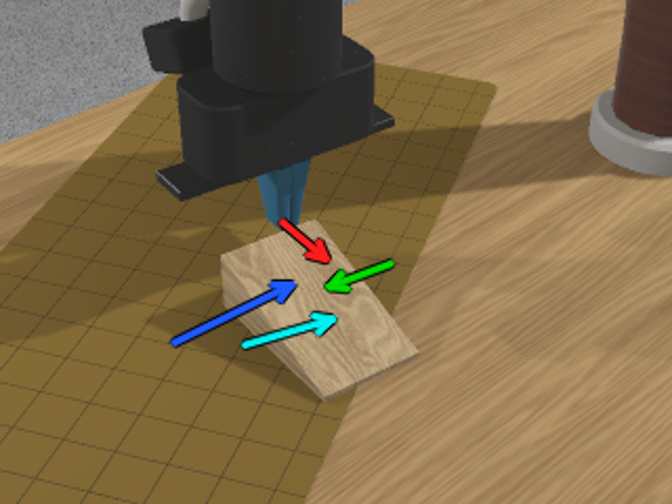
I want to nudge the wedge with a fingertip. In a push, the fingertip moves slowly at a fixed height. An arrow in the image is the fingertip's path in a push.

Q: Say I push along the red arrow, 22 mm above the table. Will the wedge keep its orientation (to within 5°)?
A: No
